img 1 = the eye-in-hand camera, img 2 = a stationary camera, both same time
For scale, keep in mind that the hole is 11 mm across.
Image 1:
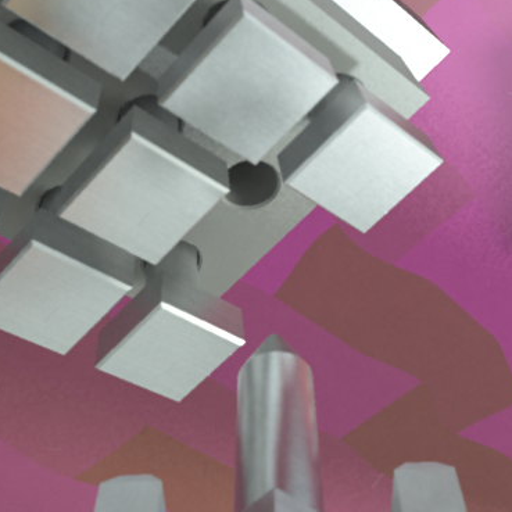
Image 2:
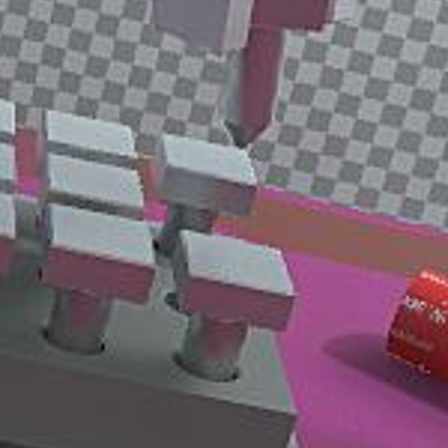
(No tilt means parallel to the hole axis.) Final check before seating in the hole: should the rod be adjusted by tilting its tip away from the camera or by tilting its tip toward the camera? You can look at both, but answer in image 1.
It should be adjusted by tilting its tip 3.1° toward the camera.
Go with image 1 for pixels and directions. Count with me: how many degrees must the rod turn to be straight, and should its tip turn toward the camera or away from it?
3.1 degrees, toward the camera.
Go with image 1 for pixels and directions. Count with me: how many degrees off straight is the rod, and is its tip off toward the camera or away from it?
3.1 degrees, away from the camera.
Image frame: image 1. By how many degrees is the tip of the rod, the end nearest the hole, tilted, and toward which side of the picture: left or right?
6.6° to the right
